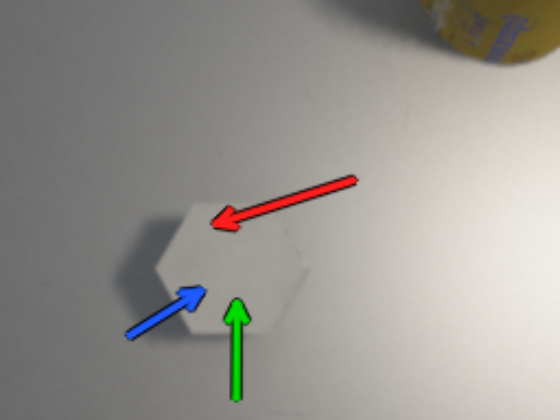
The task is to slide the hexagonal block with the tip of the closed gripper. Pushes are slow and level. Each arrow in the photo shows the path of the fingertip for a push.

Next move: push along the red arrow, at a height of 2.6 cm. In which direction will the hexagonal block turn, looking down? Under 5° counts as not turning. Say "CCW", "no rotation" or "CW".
CCW
